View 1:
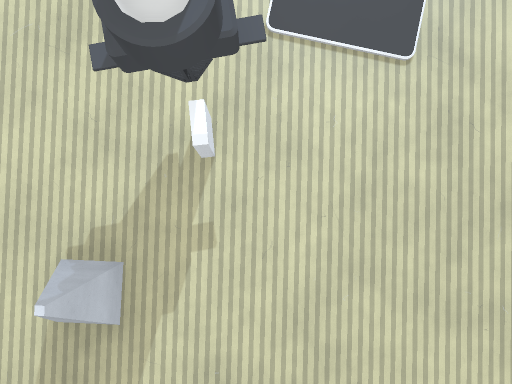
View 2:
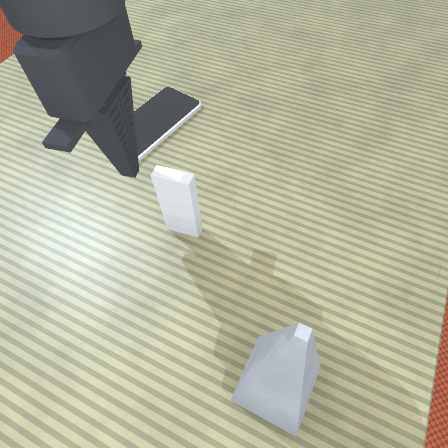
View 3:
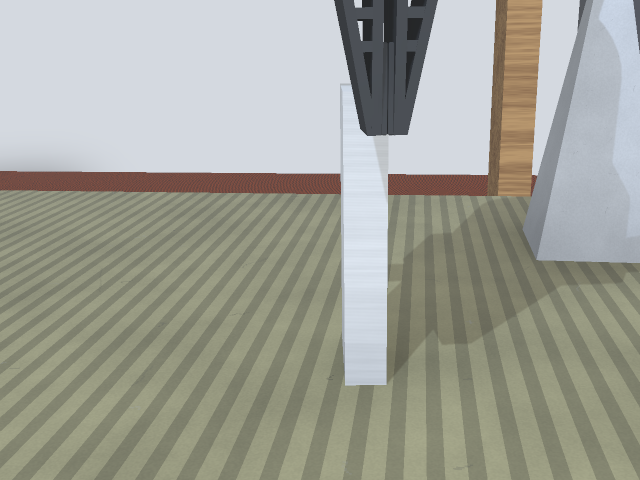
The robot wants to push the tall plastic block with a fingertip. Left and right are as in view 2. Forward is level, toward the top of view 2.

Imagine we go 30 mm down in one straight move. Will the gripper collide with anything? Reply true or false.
false
